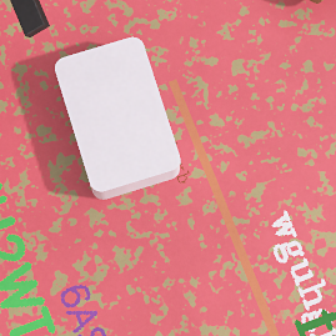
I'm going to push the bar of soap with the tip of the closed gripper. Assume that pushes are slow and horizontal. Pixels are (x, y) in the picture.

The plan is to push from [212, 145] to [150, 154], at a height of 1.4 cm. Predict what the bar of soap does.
It slides, and turns clockwise by about 25° (seen from above).

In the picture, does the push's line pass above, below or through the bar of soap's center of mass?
Below it
